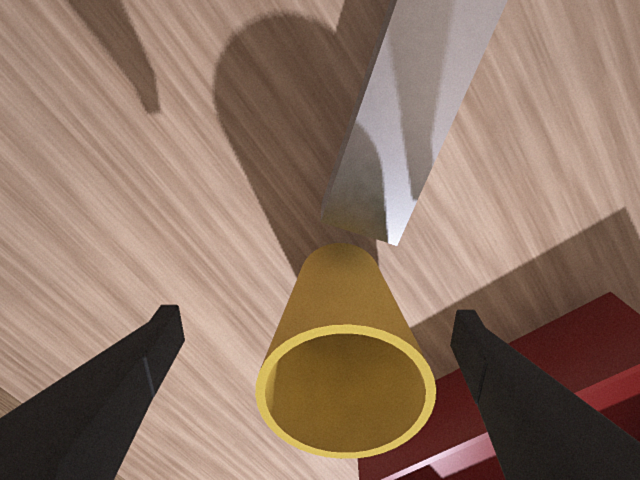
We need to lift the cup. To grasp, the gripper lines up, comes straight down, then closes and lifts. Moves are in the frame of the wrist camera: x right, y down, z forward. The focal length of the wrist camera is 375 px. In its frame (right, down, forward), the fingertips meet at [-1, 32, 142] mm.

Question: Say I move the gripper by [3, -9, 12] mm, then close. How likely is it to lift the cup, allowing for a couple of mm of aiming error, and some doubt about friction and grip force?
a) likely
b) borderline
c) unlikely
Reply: b

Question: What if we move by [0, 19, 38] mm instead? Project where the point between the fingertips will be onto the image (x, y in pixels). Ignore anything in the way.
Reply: [317, 347]

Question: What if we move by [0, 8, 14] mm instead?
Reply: [316, 337]

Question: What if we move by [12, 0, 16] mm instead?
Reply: [345, 316]

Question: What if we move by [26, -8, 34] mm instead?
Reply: [373, 292]

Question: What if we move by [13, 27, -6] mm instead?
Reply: [351, 405]

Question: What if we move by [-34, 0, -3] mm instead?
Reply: [224, 327]
